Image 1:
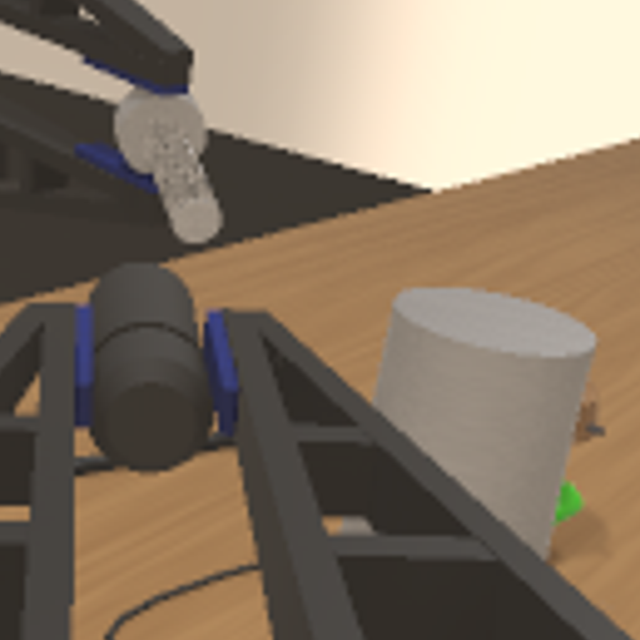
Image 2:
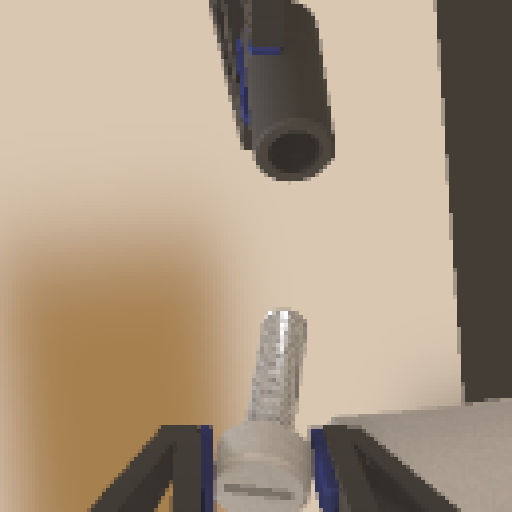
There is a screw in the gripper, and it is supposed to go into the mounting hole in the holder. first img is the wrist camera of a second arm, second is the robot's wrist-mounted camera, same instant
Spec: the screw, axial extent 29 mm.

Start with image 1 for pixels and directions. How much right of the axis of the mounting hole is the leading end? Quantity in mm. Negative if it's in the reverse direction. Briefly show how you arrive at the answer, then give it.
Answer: Leading end at x=197, y=222, mounting hole at x=140, y=311
Gap along the axis ≈ 23.9 mm
Pushed straight in, it lands at x=213, y=291
Its miss has a component of 76.0 px right
Scale that way ≈ 9.83 px/mm
Offset = 76.0 / 9.83 = 7.7 mm
Answer: +7.7

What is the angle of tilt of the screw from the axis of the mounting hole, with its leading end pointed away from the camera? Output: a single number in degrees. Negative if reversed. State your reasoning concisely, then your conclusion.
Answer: Leading end at x=197, y=222
20 mm back along its center line: x=167, y=147
If it were straight, that would be at x=186, y=176
The difference has a component of 32.8 px closer to the camera
At about 7.6 px/mm, that's 32.8 / 7.6 = 4.3 mm
Its back end leans asin(4.3 / 20) = 12° that way, so its leading end points farther from the camera
Answer: +12

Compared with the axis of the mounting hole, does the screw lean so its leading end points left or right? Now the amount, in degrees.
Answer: Right, 5°

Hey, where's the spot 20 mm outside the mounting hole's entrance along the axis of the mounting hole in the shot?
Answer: x=134, y=250

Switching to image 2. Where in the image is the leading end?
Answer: x=285, y=325

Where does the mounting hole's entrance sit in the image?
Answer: x=294, y=152

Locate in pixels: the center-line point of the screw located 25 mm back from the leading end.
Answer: x=262, y=468

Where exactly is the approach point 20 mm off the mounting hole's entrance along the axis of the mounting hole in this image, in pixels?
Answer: x=307, y=262

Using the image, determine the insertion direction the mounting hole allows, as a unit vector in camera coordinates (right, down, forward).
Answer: [-0.04, -0.83, 0.56]

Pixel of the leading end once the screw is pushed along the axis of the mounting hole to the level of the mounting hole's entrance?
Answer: x=271, y=194

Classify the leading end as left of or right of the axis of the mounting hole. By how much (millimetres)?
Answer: Left, 3.7 mm

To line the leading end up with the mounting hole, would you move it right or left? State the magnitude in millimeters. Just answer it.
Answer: Right, 3.7 mm
